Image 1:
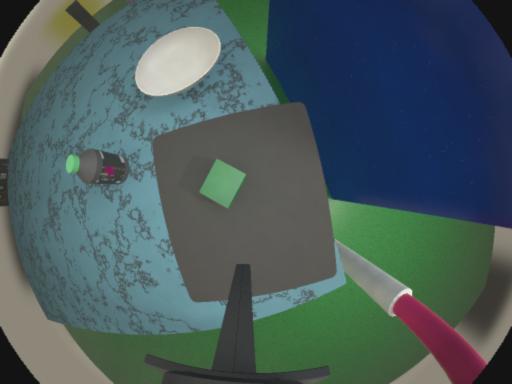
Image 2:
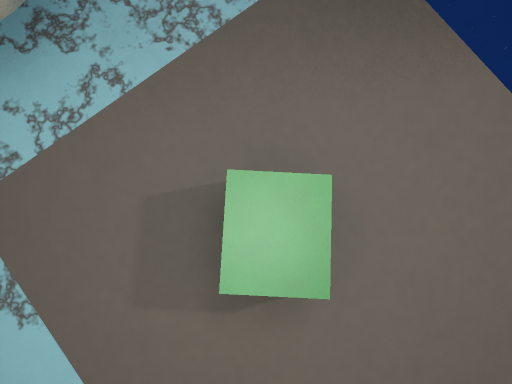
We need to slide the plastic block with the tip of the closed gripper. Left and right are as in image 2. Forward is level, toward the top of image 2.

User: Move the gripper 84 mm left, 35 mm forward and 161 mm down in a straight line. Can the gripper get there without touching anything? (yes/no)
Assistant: no
